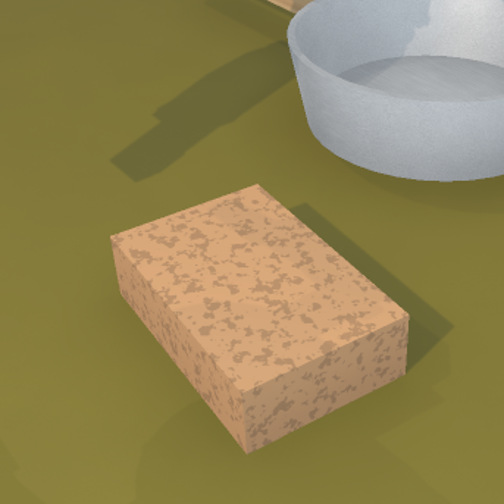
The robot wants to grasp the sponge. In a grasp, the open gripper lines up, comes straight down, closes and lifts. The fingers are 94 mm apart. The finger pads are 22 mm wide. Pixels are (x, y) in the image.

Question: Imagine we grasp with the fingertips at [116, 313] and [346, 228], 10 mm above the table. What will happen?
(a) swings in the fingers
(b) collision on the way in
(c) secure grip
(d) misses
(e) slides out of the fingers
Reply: c
